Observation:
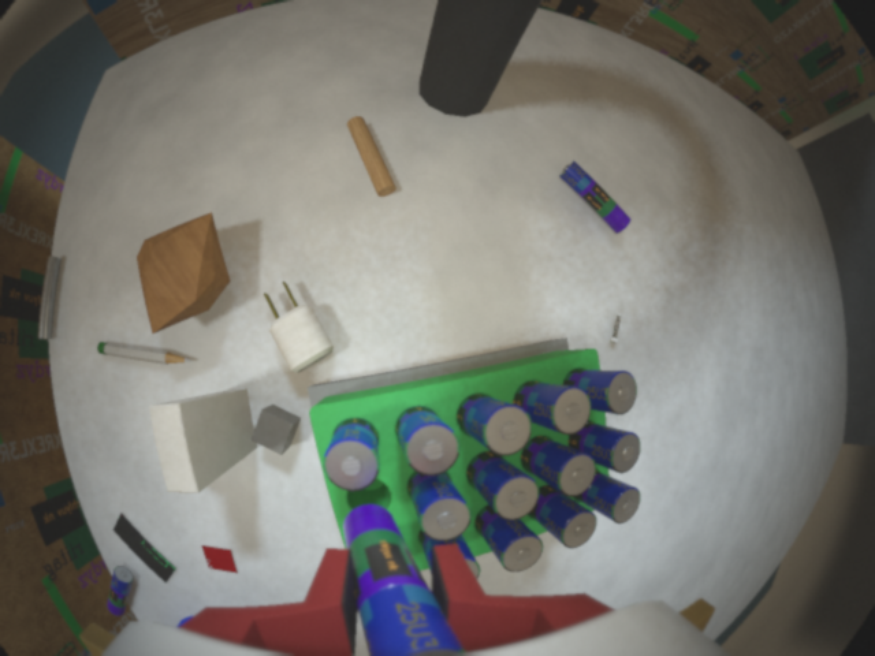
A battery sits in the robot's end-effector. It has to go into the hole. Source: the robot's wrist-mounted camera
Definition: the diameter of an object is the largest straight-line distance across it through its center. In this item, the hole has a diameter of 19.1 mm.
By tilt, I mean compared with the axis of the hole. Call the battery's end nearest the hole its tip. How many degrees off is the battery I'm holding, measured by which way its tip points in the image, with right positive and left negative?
-8°

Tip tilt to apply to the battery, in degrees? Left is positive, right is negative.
-8°

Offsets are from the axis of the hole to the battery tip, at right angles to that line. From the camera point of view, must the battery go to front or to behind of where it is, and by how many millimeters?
To behind, 1.3 mm

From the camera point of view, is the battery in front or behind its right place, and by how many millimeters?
In front, 1.3 mm
